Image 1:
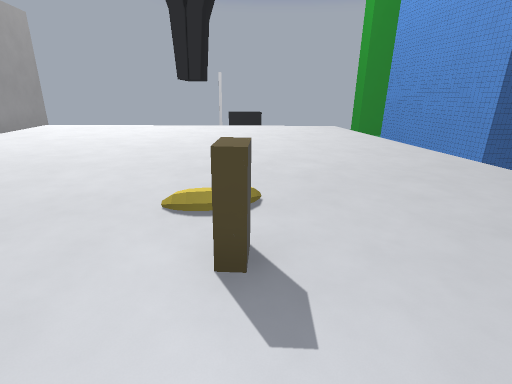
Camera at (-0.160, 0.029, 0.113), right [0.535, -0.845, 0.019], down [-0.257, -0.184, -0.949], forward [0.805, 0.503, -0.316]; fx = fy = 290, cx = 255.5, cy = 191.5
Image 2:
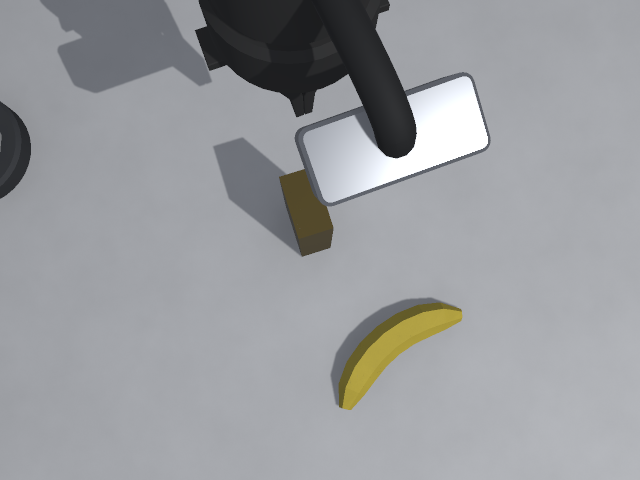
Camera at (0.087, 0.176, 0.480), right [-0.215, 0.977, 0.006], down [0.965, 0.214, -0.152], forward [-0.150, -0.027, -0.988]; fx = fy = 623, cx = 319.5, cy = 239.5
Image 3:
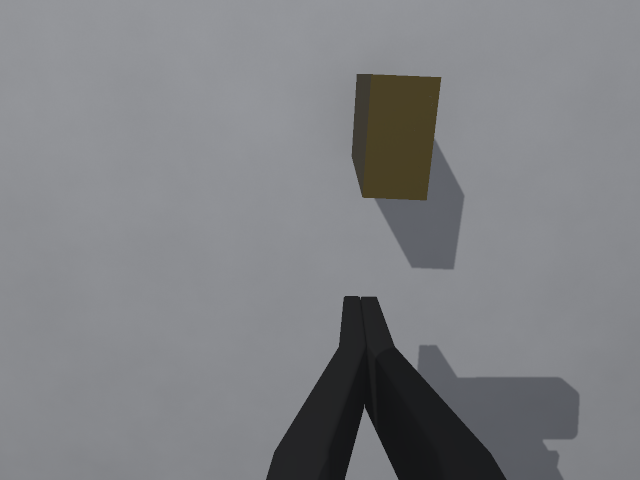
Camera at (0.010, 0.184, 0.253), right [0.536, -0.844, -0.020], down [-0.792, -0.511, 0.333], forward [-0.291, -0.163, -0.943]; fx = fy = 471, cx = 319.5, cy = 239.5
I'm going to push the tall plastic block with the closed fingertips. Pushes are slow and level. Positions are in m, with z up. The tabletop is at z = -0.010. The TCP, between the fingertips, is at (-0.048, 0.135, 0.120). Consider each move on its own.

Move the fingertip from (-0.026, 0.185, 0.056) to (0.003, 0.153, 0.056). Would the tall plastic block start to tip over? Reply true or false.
true

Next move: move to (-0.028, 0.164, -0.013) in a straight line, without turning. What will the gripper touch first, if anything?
The tall plastic block

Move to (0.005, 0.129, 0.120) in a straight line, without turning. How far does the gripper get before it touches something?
All the way
